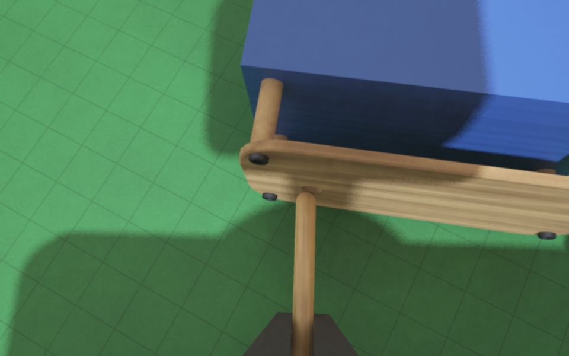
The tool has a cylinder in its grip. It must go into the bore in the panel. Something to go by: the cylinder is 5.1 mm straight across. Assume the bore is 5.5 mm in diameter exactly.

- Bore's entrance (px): (311, 189)
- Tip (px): (306, 192)
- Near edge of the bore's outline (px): (312, 186)
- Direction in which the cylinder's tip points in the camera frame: [0.04, -0.95, 0.30]
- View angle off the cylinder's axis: 75 degrees

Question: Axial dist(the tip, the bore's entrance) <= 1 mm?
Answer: Yes
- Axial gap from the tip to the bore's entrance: 0.2 mm
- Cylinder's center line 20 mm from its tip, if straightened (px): (295, 268)
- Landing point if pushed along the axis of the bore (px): (306, 191)

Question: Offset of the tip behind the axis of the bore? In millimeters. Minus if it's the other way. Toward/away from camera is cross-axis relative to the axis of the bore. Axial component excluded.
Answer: 3.0

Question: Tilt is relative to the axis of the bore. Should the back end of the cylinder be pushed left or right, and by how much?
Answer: Left, 7°

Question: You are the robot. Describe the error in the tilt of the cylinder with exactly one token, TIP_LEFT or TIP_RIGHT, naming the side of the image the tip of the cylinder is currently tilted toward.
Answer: TIP_LEFT
